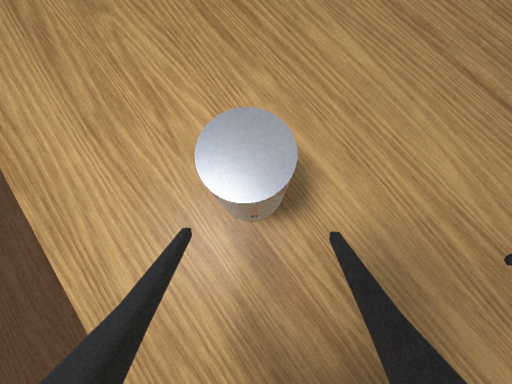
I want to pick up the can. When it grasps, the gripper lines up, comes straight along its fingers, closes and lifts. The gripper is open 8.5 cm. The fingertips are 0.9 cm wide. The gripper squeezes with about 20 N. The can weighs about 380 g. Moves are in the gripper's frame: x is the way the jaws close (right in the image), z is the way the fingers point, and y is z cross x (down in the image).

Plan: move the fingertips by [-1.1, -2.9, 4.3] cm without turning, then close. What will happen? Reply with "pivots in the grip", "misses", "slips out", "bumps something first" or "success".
success

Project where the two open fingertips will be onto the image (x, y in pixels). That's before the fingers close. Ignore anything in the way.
[189, 168] and [304, 170]
